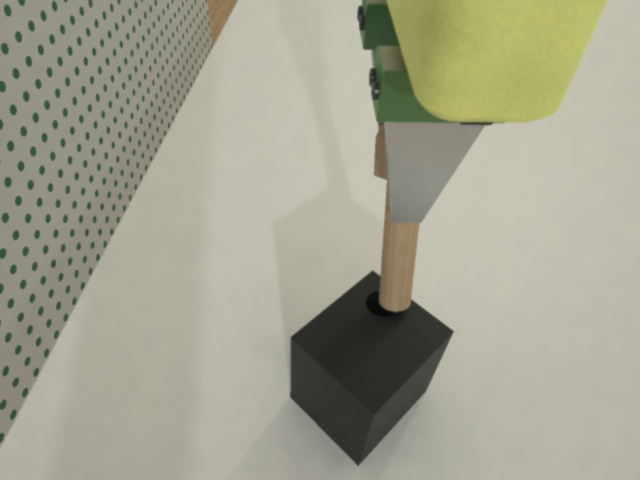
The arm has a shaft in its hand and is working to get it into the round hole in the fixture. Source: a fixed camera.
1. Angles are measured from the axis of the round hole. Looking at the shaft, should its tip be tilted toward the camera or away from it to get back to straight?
away

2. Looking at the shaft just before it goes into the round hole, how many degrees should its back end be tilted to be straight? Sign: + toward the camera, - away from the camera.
+14°

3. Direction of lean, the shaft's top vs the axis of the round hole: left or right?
Left

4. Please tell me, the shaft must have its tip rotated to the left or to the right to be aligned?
To the left.

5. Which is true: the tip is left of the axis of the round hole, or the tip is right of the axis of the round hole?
Right

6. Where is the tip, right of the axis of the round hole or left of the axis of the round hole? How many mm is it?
6 mm right

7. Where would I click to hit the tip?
(394,304)

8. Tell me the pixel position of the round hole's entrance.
(381,303)

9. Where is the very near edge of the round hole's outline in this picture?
(378,316)

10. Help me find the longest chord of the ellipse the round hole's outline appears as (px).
32

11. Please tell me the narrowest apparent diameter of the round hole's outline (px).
25

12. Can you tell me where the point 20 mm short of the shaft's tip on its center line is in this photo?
(397,271)

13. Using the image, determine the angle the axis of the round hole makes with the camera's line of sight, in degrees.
37

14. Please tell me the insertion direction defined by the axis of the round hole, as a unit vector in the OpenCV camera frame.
[-0.05, 0.68, 0.73]

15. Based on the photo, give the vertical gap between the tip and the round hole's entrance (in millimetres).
2
